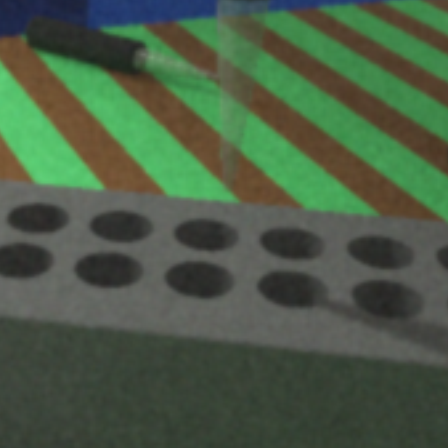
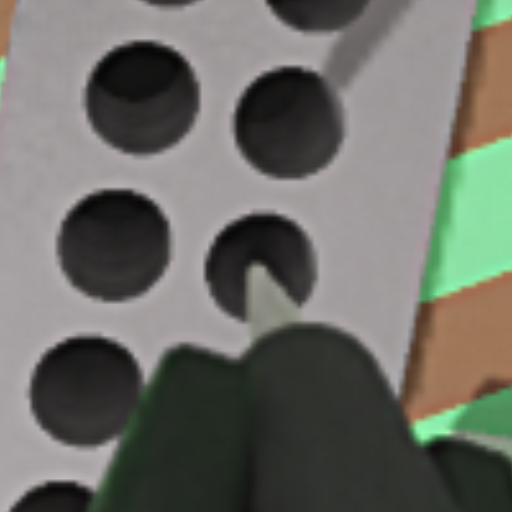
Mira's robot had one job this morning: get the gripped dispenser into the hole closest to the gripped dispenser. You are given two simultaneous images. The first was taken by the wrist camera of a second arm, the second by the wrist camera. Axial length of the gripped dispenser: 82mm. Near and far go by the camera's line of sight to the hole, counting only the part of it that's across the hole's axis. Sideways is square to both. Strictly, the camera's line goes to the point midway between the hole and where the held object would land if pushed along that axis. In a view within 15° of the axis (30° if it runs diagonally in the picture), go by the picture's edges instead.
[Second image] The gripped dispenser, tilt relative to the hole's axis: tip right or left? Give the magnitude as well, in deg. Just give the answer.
0 degrees
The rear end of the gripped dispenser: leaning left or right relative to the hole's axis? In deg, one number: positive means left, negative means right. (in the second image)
0
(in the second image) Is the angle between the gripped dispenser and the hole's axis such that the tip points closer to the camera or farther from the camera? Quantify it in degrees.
0 degrees
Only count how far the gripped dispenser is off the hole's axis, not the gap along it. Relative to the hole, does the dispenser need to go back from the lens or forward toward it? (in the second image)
Back from the lens, 4.5 mm.
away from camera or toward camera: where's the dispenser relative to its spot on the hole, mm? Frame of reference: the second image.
toward camera, 4.5 mm
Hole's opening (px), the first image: [200, 279]
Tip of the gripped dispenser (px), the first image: [228, 189]
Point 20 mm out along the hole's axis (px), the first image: [207, 174]
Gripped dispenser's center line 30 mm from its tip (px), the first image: [241, 20]
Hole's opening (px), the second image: [261, 268]
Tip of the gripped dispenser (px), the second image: [256, 273]
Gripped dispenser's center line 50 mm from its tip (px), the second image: [333, 483]
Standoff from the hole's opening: 16.1 mm
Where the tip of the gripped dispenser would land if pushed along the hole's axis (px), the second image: [241, 232]
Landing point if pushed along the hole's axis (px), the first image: [221, 272]
